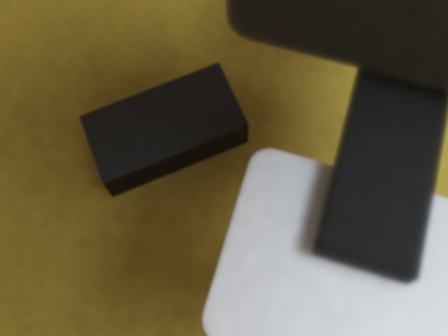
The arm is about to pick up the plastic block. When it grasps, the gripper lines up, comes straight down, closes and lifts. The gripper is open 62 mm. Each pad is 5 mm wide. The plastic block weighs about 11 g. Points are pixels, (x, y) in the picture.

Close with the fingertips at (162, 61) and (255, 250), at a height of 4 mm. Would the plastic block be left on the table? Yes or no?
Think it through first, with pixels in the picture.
Way in: clear.
The fingers overlap it by 10 mm from their tips.
Width at the pads: 21 mm
Once gripped, the pads press on it about 10° from head-on.
Weight: about 11 g
Center of mass: (165, 129), 8 mm horizontally from the middle of where it's gripped
The pads can hold that.
Answer: No
